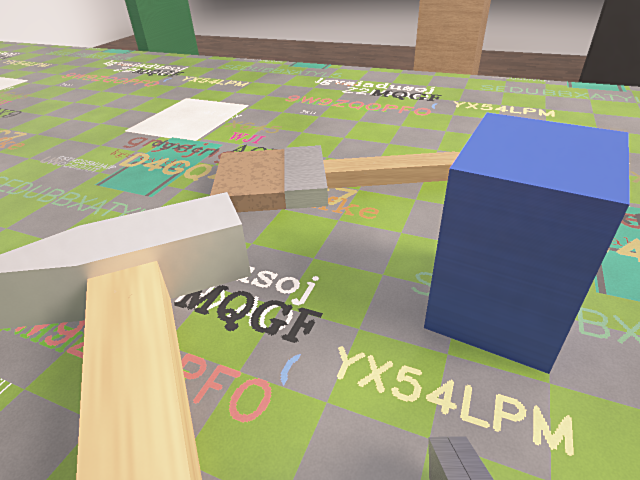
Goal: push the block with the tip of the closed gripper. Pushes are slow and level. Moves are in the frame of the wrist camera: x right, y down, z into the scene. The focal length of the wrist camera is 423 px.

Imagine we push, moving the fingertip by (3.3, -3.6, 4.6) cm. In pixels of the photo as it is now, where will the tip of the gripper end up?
(494, 310)

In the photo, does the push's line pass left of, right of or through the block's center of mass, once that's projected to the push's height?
Through it

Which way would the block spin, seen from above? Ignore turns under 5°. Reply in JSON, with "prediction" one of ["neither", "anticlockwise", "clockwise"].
{"prediction": "neither"}

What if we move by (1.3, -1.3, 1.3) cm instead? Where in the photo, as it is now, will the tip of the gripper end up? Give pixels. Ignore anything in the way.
(474, 397)
